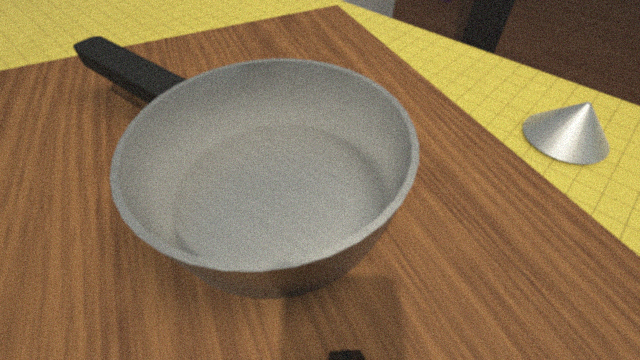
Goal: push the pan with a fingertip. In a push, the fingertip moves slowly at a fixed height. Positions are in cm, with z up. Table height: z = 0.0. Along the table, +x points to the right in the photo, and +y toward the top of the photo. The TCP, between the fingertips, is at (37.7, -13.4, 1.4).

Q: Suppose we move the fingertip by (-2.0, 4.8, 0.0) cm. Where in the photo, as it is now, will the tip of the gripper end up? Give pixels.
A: (299, 249)

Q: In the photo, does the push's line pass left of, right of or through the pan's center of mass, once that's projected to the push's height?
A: Through it

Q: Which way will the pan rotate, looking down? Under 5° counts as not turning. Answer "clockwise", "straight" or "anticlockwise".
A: straight

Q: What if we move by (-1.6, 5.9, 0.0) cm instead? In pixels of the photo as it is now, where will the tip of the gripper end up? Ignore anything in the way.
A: (308, 230)
